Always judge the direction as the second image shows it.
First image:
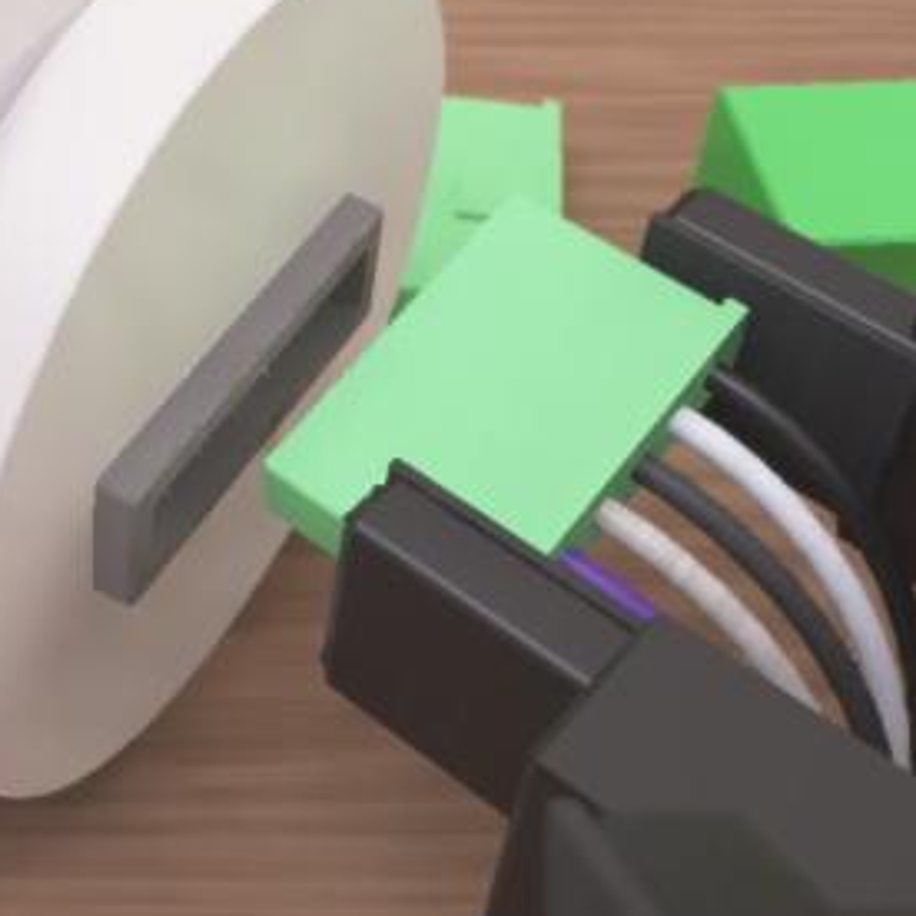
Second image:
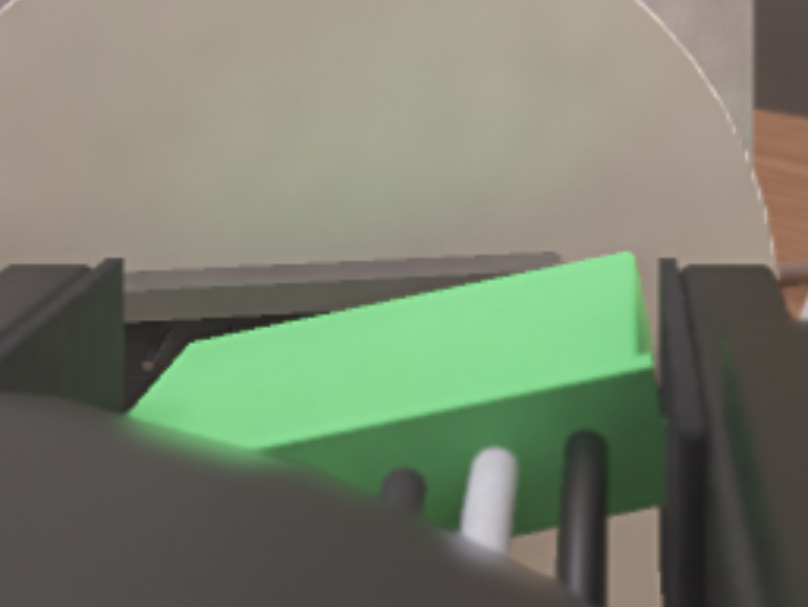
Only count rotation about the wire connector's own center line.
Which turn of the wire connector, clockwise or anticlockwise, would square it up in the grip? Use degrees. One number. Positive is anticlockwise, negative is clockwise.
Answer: -12
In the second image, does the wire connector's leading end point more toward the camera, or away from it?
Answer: Away
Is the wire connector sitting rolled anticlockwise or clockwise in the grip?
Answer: Anticlockwise
